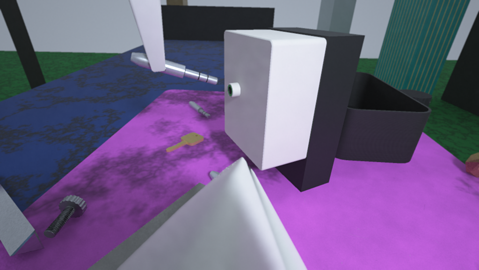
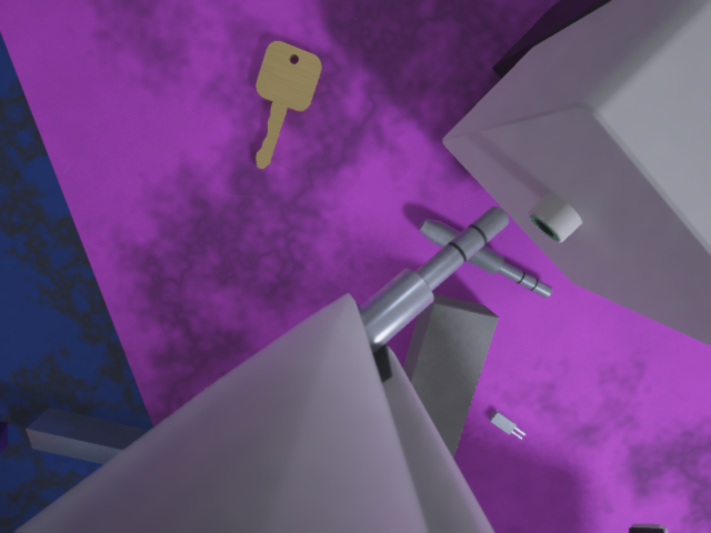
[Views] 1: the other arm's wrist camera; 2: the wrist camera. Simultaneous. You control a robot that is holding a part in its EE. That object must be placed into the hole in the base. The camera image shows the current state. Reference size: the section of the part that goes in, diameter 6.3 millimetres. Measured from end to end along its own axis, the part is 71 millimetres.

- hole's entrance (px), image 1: (230, 90)
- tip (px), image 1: (216, 81)
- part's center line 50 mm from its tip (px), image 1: (159, 64)
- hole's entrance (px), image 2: (544, 227)
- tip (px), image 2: (501, 214)
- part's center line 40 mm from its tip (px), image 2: (388, 311)
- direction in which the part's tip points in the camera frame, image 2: [0.75, -0.61, 0.26]
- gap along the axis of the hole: 7.0 mm
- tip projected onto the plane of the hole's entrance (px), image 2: (521, 194)
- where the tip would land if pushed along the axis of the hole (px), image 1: (224, 80)
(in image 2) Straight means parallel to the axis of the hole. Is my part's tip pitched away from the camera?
Yes.
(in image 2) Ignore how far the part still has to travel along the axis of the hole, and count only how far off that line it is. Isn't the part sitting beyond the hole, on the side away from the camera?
No
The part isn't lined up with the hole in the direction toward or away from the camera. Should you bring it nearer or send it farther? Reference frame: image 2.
Farther
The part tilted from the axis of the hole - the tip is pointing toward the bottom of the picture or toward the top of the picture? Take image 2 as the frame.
down
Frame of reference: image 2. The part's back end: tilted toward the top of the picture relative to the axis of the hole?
yes
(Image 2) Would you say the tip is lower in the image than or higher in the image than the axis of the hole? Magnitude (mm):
higher, 10.4 mm
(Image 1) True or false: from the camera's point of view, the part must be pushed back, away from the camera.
False
